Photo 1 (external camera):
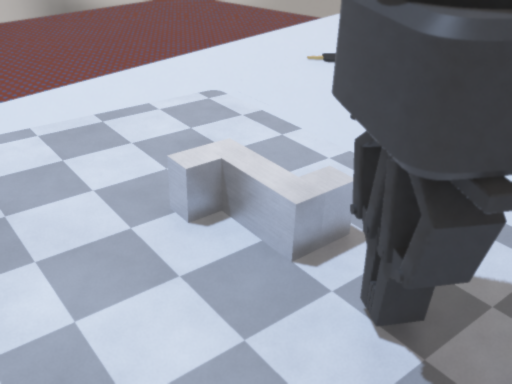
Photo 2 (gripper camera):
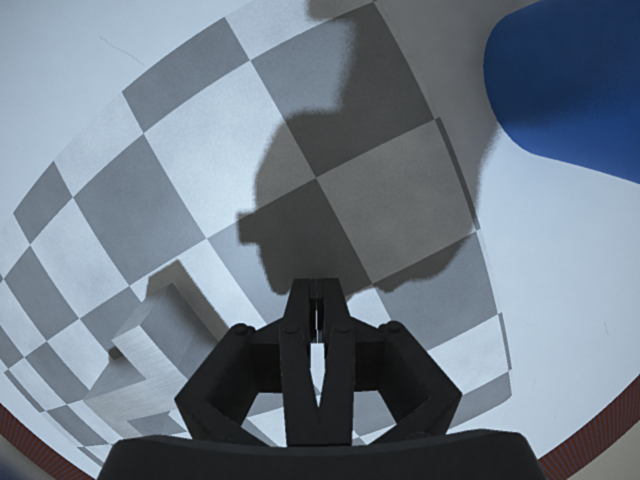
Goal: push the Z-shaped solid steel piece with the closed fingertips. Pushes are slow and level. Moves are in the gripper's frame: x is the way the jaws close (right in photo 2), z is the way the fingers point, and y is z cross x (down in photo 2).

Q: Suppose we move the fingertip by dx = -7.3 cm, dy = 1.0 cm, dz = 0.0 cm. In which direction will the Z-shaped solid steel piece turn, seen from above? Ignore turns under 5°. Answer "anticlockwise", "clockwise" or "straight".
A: anticlockwise

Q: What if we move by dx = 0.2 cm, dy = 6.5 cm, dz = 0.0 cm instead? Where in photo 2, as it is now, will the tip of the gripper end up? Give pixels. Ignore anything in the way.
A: [323, 403]
